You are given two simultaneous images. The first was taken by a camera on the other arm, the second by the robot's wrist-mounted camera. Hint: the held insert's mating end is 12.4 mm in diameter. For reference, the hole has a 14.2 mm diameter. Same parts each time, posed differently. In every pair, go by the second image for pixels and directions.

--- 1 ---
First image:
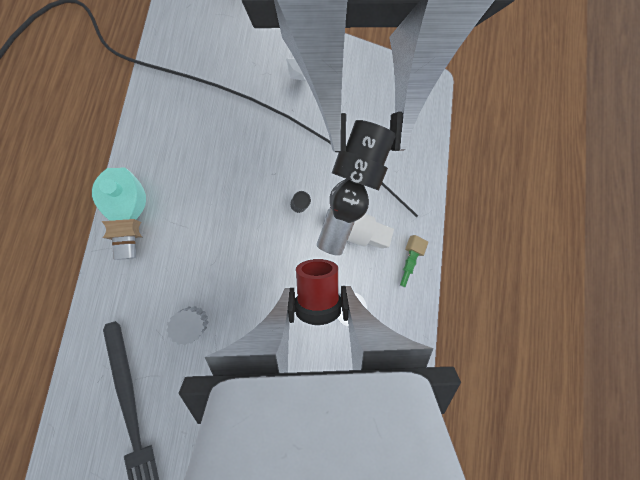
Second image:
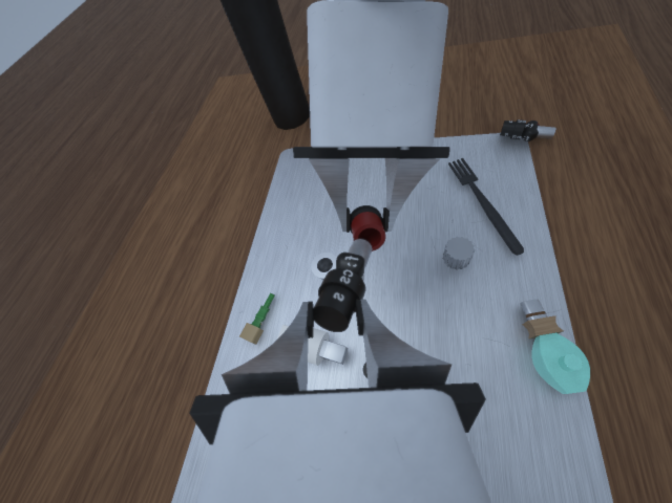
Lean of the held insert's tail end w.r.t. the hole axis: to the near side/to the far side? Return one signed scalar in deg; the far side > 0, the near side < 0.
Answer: 0
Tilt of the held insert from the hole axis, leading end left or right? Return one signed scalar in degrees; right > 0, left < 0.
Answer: +22
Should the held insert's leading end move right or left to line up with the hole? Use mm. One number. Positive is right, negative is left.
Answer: +6
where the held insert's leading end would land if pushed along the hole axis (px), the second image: (360, 239)
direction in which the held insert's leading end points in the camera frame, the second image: [0.33, -0.60, 0.73]

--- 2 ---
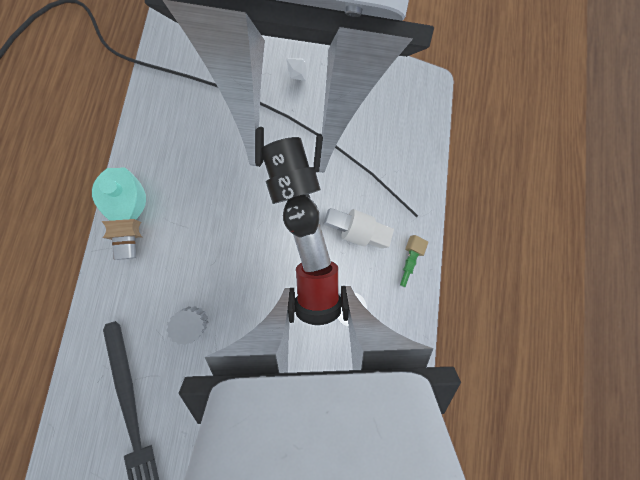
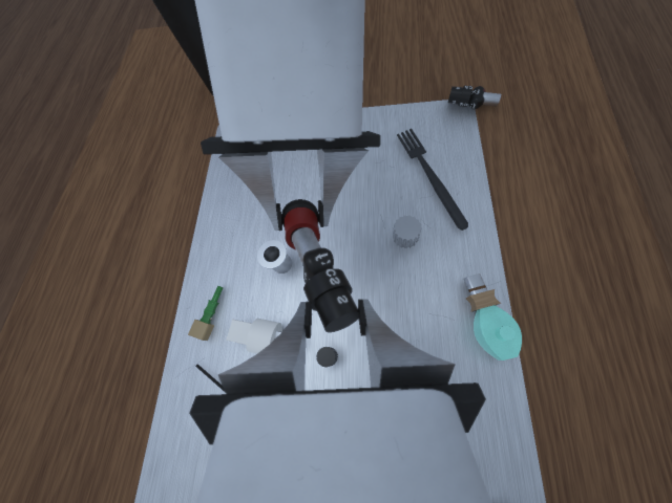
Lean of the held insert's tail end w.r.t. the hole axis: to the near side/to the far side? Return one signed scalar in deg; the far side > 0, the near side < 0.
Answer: +14
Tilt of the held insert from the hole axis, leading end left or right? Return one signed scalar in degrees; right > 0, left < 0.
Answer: -14
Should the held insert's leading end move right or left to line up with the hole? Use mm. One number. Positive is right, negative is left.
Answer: 0
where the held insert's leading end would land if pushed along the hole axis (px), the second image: (301, 232)
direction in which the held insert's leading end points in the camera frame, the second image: [-0.40, -0.75, 0.52]

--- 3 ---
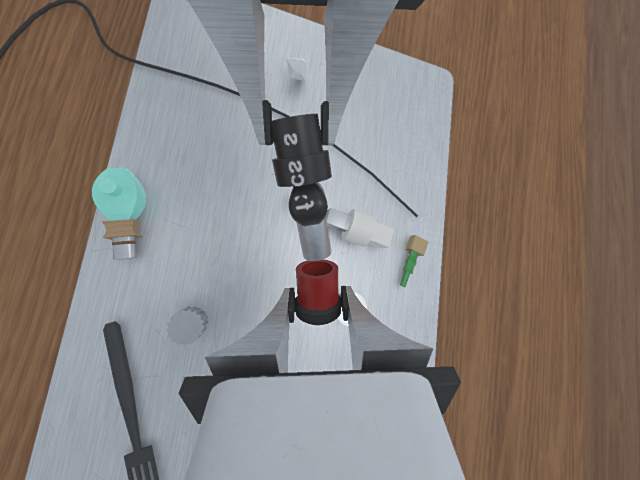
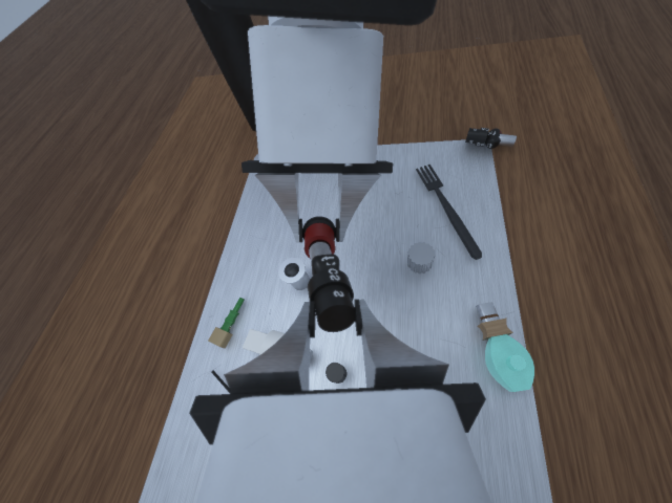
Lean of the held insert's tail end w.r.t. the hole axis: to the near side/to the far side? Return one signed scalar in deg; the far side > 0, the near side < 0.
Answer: 0
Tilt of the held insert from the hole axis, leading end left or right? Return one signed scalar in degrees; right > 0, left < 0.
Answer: -7
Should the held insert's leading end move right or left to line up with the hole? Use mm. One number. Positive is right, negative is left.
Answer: 0
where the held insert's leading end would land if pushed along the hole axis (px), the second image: (319, 242)
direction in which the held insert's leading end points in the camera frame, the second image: [-0.19, -0.56, 0.81]
